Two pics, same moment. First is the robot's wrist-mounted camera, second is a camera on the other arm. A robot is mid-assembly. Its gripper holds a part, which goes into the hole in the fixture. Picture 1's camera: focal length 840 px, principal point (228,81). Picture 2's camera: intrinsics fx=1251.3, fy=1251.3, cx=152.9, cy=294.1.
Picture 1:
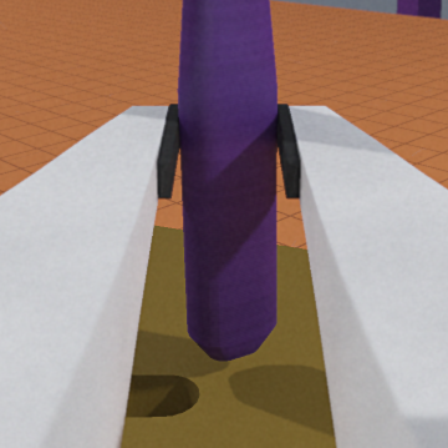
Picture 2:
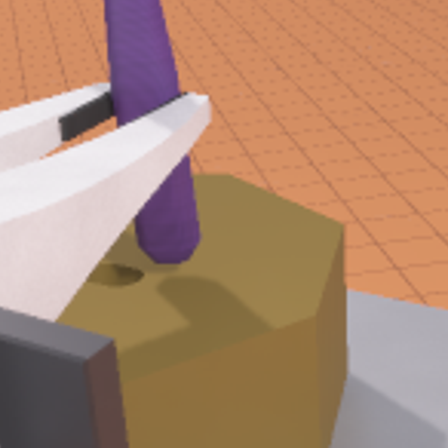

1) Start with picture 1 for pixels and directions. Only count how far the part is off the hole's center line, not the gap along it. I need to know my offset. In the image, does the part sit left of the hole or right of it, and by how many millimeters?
Right of it, 13 mm
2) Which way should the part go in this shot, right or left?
It should go left.
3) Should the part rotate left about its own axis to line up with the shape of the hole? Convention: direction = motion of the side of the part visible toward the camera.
Yes
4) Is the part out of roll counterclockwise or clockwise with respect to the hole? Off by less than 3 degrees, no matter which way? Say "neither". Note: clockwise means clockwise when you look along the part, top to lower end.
Counterclockwise
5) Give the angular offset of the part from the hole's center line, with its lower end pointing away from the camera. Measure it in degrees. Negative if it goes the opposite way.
6
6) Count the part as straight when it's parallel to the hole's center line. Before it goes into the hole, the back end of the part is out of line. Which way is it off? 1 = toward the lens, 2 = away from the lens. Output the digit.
1
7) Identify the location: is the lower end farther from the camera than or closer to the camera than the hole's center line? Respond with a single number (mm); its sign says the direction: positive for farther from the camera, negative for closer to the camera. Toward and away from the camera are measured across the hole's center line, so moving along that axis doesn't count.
5
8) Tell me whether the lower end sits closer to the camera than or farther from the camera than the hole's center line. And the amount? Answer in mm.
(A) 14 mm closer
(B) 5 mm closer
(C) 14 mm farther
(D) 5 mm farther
D
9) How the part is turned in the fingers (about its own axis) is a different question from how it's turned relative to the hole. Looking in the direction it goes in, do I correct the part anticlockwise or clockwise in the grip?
clockwise
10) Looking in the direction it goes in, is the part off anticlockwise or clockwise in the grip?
anticlockwise
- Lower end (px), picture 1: (233,347)
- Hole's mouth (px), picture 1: (146,395)
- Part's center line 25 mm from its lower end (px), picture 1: (230,192)
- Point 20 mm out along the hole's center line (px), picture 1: (140,263)
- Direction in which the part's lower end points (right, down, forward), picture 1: [0.02, 0.94, 0.33]
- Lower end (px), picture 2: (171,258)
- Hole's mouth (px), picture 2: (111,274)
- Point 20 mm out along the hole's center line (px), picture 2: (101,186)
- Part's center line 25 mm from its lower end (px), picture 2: (154,148)
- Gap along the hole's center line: 4 mm
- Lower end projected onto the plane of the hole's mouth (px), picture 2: (173,274)
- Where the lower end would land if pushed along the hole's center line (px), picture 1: (233,370)
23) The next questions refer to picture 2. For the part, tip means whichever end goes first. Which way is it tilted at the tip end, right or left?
right
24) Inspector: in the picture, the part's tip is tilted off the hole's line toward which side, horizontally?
Right
